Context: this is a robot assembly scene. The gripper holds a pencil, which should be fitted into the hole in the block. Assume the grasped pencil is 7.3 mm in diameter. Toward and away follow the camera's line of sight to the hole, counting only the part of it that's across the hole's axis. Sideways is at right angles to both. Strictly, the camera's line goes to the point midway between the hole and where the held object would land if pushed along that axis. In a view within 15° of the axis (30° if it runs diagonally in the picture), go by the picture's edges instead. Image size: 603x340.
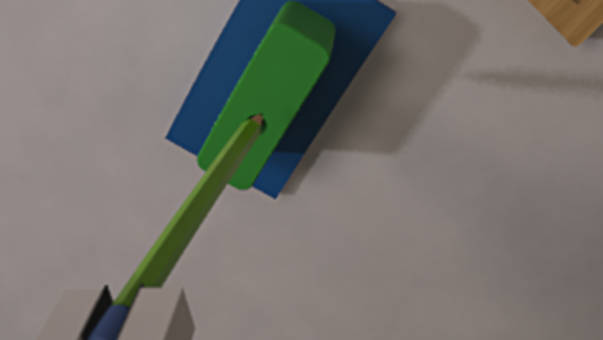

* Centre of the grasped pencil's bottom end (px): [261, 114]
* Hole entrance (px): [256, 125]
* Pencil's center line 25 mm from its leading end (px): [241, 142]
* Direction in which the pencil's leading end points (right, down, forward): [0.06, -0.40, 0.91]
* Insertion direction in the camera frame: [-0.06, -0.41, 0.91]
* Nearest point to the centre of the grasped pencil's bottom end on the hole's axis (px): [251, 137]
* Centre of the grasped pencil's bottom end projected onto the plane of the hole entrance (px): [266, 102]
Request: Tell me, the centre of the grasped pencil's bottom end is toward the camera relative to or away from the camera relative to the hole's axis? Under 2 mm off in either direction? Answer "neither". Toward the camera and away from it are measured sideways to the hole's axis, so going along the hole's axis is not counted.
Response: Toward
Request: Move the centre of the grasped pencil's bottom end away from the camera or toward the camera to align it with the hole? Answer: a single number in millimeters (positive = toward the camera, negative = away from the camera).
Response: -10.1
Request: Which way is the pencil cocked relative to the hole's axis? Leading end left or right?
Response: Right
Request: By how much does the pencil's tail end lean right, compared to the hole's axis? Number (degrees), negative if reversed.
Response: -7
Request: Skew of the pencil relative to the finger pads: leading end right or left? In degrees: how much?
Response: 7 degrees right
